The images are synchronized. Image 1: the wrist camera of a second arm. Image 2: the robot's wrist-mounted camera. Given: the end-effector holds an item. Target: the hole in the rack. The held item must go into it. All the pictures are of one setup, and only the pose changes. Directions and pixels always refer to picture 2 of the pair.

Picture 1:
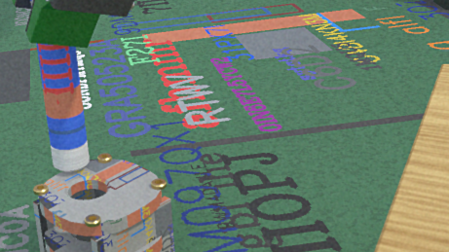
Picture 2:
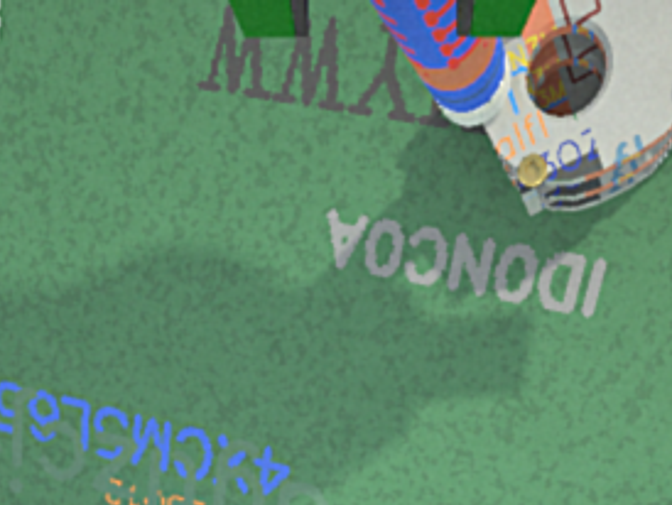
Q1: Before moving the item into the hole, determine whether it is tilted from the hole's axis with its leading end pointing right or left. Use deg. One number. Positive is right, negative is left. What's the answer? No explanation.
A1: 0

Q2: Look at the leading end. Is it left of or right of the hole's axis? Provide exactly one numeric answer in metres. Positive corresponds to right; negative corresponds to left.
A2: -0.0161
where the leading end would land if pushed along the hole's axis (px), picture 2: (475, 87)
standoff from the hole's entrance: 0.0019 m

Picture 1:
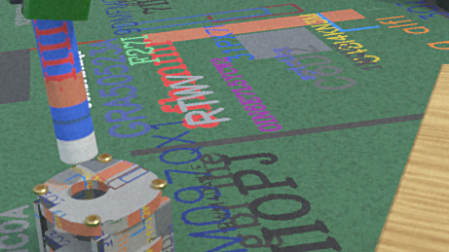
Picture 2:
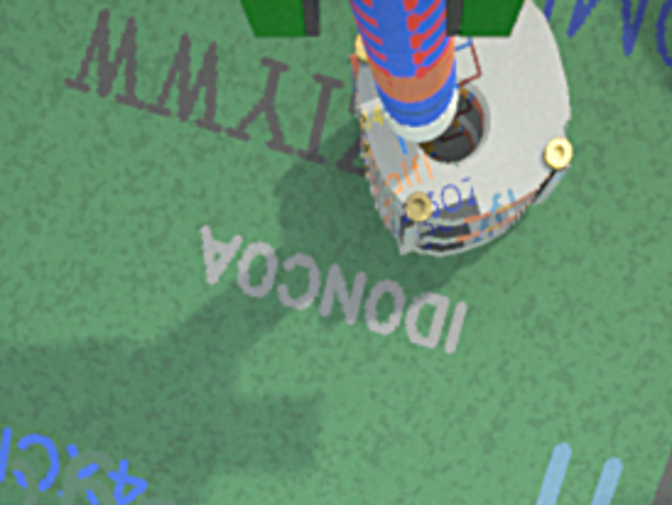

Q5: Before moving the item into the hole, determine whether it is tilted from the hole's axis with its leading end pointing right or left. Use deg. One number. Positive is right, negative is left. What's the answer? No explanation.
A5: 6

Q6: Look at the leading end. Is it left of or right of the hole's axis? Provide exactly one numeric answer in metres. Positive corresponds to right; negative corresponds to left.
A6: -0.0063
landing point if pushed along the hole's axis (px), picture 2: (417, 120)
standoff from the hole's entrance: 0.0094 m

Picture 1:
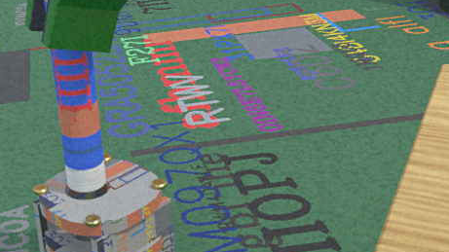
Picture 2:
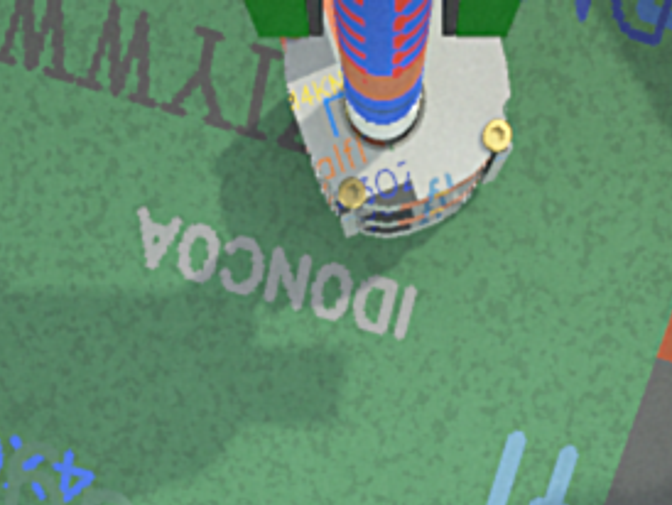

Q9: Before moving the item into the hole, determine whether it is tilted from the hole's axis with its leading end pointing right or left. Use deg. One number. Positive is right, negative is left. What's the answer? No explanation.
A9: 0

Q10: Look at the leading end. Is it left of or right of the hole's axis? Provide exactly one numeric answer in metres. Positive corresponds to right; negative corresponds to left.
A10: 0.0000

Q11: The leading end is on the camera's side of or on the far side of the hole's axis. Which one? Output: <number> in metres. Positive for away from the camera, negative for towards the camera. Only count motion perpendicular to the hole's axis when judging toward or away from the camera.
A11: 0.0000
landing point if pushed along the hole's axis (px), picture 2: (382, 102)
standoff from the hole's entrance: 0.0016 m

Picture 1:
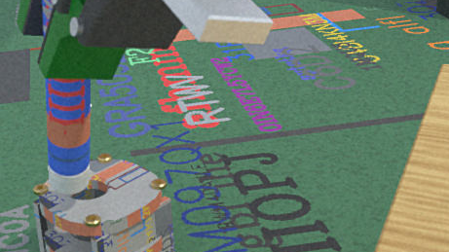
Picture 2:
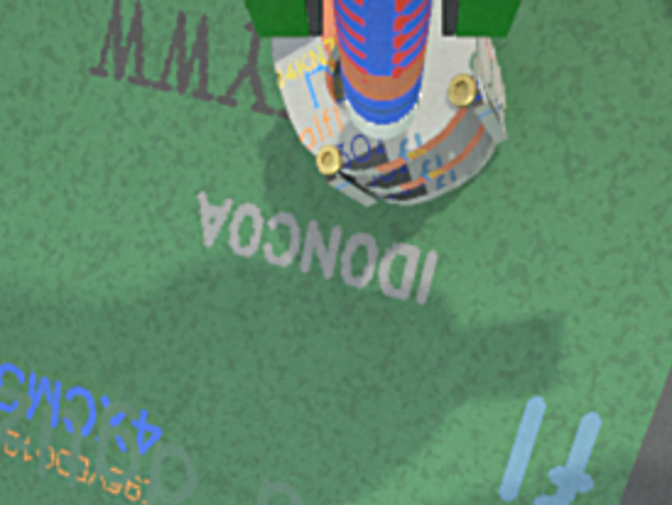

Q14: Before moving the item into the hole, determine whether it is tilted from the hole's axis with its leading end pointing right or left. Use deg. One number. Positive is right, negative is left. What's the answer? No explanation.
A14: -18

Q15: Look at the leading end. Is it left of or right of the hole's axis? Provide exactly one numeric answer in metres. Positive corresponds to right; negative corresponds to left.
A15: 0.0087

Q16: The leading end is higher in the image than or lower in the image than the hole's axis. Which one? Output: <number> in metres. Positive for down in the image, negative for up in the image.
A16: 0.0087
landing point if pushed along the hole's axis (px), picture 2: (397, 115)
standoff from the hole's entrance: 0.0098 m
